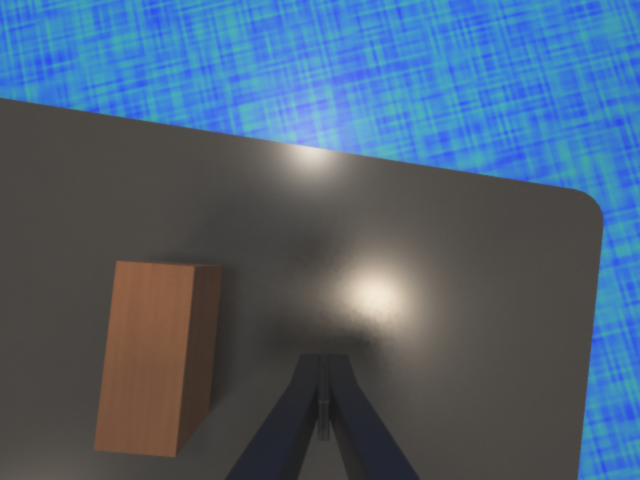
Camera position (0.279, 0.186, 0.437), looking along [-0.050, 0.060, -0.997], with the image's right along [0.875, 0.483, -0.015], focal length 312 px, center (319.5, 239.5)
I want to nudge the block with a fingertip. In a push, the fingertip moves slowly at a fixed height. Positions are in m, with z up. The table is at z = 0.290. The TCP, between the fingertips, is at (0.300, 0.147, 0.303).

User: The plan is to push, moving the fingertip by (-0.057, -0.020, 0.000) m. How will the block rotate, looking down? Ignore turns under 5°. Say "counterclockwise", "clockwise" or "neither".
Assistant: neither

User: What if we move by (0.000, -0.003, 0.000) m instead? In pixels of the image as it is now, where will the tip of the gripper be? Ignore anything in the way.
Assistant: (320, 376)

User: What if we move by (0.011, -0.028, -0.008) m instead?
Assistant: (315, 432)
